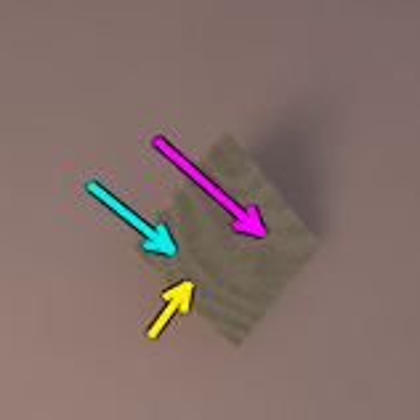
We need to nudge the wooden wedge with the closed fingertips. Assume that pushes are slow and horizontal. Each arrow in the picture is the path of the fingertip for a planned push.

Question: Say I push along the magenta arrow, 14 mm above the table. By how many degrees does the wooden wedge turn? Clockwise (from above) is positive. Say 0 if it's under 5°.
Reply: 51
